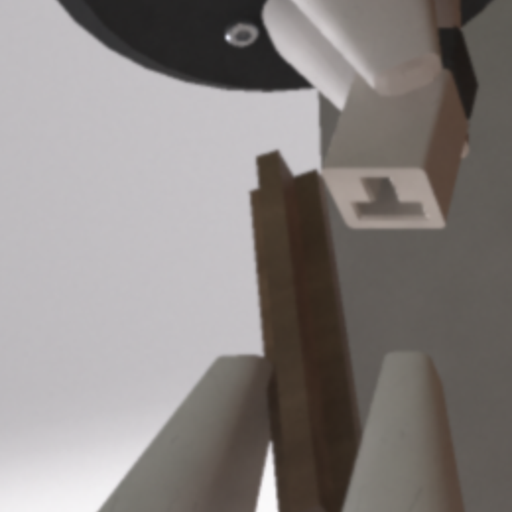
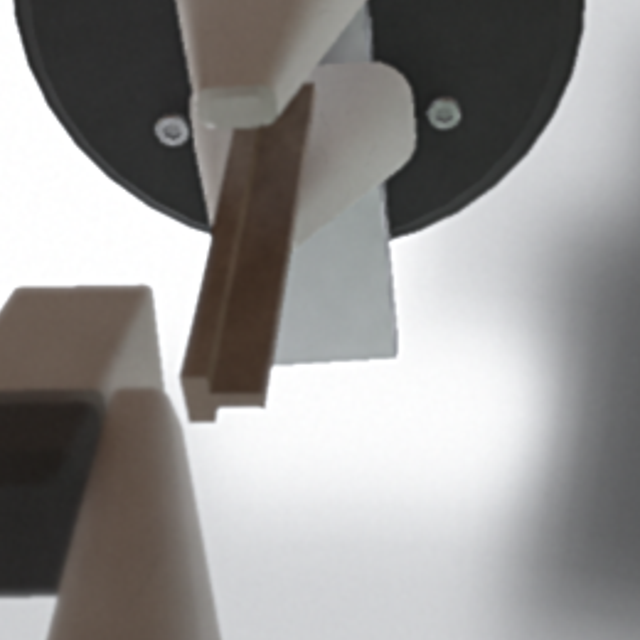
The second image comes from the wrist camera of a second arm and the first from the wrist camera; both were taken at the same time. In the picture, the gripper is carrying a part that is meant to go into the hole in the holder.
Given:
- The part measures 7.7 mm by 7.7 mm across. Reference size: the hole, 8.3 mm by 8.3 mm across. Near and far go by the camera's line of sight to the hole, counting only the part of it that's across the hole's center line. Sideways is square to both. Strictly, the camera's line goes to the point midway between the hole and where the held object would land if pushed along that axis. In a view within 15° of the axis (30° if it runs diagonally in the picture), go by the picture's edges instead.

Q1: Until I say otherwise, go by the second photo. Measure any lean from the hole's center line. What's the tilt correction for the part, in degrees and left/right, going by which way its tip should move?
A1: 8.4° left
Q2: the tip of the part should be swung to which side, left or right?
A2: left
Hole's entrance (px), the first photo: (384, 199)
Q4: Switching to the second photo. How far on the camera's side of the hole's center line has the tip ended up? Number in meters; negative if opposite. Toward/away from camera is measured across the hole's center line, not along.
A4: -0.0033
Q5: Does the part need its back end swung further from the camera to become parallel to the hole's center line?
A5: Yes
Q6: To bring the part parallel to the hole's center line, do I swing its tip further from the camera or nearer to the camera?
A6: Nearer
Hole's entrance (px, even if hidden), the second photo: (89, 346)
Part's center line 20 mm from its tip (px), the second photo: (255, 234)
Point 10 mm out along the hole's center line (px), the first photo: (364, 270)
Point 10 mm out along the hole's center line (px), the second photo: (119, 289)
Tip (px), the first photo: (279, 173)
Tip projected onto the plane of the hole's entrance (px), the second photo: (216, 426)
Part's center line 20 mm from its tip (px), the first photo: (295, 318)
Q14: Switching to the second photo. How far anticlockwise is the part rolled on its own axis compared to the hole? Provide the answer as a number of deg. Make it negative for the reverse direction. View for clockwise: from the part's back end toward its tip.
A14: 2.1
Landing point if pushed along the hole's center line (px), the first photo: (289, 146)
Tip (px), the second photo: (224, 401)
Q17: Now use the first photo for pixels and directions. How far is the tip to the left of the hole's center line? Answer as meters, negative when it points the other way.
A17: 0.0124
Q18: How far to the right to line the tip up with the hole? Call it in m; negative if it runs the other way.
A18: 0.0124
